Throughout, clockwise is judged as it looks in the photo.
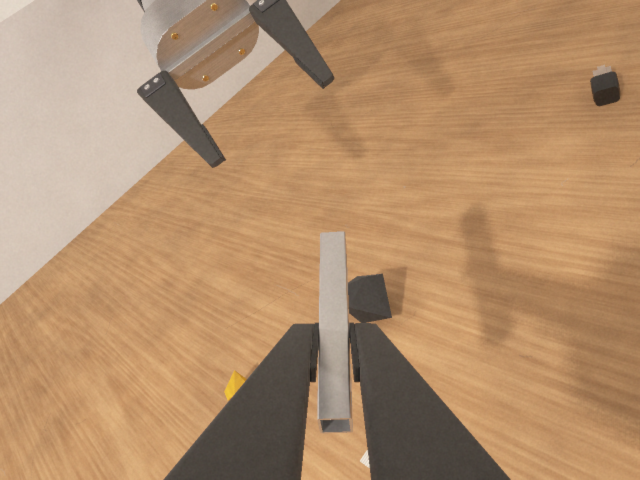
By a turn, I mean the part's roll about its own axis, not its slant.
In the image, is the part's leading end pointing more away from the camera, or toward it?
Away
